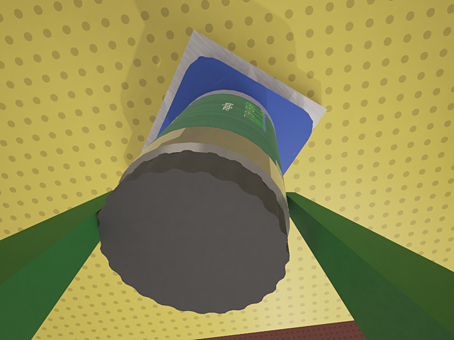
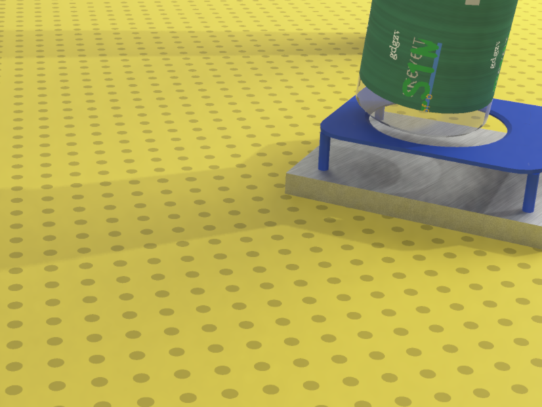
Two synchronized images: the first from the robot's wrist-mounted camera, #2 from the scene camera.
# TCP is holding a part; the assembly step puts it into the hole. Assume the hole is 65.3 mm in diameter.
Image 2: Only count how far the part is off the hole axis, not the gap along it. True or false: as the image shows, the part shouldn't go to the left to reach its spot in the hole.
True

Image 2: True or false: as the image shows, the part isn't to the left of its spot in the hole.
False

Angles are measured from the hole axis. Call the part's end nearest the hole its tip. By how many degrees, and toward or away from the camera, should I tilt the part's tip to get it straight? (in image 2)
6 degrees, toward the camera.

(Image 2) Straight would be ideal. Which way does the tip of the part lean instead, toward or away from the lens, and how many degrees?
Away from the lens, 6°

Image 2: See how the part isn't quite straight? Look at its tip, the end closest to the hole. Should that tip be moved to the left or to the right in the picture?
Right

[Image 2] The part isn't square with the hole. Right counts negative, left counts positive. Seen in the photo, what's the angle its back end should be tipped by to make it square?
6°
